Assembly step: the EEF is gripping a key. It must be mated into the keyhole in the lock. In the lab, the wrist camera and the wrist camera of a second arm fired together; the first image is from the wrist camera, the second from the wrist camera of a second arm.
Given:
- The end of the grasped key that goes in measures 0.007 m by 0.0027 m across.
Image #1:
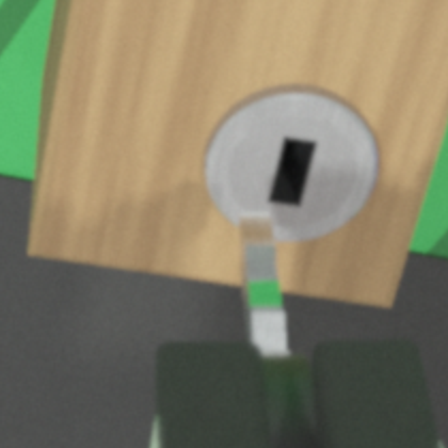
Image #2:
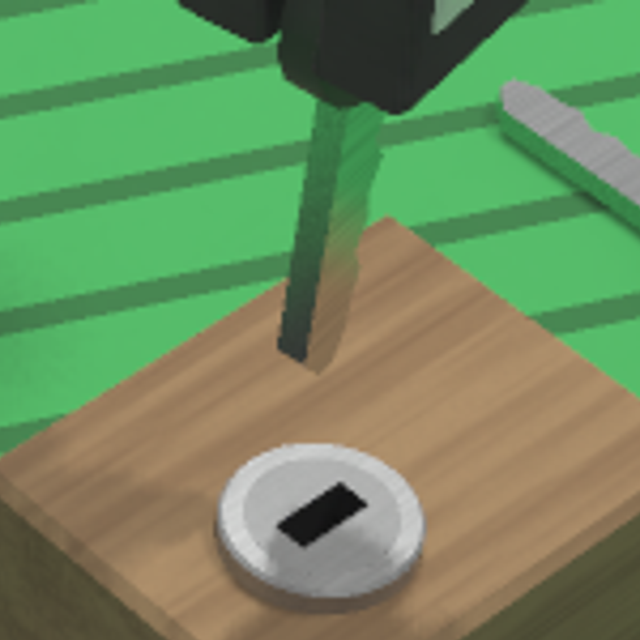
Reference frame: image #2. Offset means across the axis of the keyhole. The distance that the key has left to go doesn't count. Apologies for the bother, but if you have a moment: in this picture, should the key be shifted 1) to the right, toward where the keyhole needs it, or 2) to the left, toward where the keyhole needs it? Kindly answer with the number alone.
1
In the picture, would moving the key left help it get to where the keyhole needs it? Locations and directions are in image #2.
No
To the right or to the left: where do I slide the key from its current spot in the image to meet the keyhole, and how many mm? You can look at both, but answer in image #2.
To the right, 3 mm
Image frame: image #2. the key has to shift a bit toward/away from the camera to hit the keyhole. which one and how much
toward, 4 mm
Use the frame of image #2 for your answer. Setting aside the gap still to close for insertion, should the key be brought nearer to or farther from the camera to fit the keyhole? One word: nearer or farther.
nearer
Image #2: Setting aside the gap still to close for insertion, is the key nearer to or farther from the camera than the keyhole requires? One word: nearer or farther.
farther
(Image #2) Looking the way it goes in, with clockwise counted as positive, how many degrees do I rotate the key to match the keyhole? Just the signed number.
+10
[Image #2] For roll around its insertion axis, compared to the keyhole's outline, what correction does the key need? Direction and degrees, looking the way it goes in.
Clockwise 10°
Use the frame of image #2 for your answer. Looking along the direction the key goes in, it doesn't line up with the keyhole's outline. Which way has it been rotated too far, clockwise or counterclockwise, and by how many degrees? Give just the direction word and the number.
counterclockwise 10
